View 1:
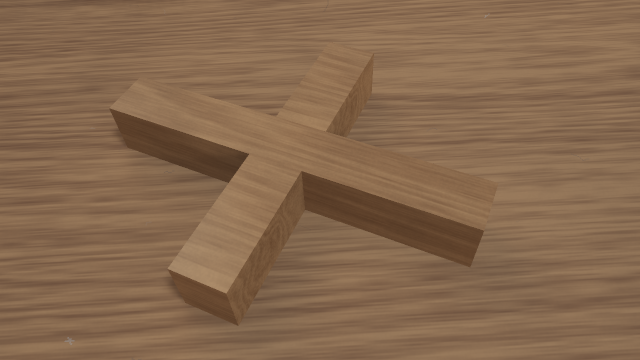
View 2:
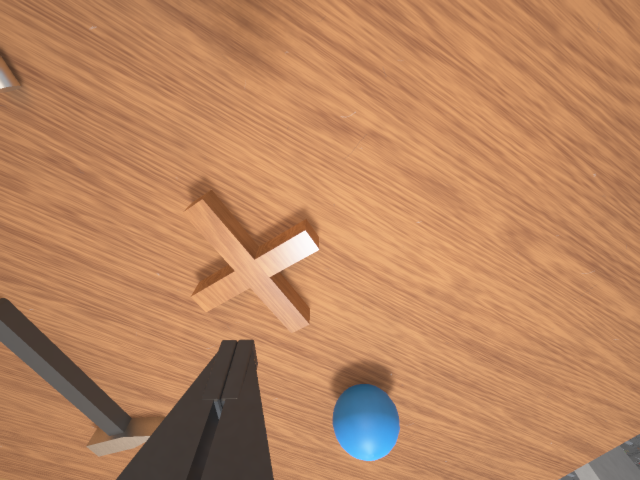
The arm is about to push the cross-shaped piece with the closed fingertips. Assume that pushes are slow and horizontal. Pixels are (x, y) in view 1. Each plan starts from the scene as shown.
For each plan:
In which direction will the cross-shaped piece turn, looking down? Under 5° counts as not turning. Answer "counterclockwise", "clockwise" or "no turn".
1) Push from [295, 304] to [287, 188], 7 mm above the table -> clockwise
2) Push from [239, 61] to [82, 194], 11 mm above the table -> counterclockwise
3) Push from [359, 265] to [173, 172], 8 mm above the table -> clockwise
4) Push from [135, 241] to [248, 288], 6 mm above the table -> counterclockwise
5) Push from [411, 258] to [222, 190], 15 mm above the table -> clockwise
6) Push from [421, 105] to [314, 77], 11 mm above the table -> counterclockwise
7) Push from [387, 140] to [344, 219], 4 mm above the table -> clockwise
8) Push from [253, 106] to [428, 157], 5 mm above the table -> clockwise
